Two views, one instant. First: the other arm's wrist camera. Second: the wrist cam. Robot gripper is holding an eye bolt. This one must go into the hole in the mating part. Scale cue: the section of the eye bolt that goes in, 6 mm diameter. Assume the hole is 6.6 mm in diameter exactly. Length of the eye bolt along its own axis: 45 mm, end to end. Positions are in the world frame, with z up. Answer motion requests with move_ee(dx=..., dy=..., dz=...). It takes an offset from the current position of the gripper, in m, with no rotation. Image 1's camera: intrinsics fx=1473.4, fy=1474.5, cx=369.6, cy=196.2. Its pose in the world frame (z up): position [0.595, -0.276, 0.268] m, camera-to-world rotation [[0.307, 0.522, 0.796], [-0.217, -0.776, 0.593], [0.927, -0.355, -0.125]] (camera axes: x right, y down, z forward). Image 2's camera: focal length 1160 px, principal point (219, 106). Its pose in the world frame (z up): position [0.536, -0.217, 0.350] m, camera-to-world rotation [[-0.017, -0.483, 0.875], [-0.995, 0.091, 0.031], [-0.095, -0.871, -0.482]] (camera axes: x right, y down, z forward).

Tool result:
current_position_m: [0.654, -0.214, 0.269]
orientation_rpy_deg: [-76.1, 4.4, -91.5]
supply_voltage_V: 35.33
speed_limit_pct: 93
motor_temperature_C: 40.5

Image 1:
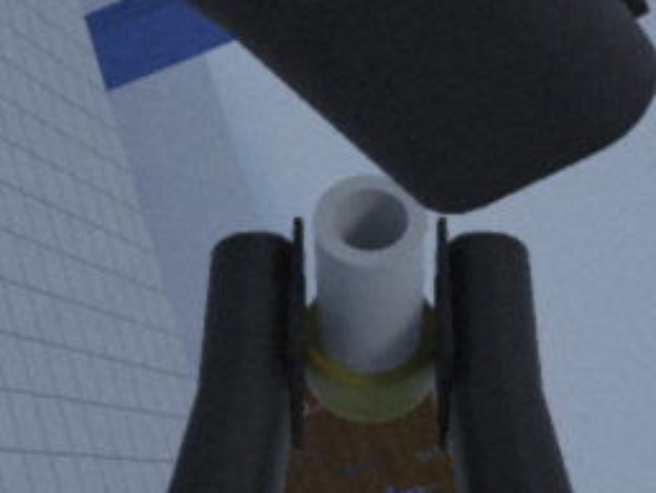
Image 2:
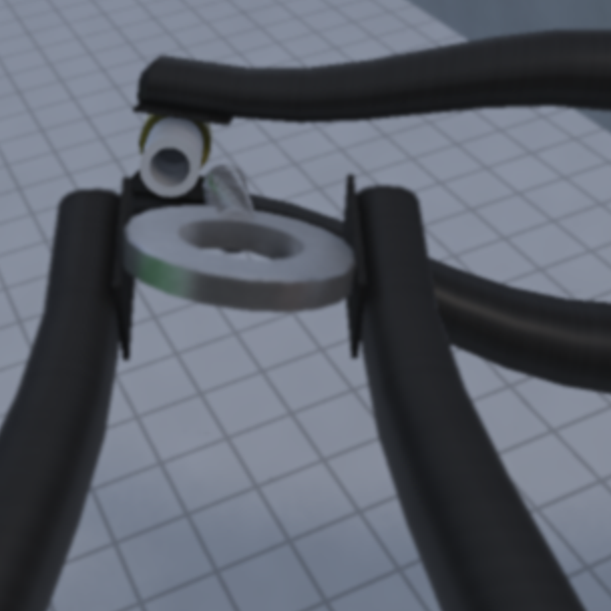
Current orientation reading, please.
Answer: [-76.1, 4.4, -91.5]
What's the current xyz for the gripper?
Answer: [0.654, -0.214, 0.269]
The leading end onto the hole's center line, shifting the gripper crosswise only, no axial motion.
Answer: move_ee(dx=-0.001, dy=0.009, dz=-0.002)
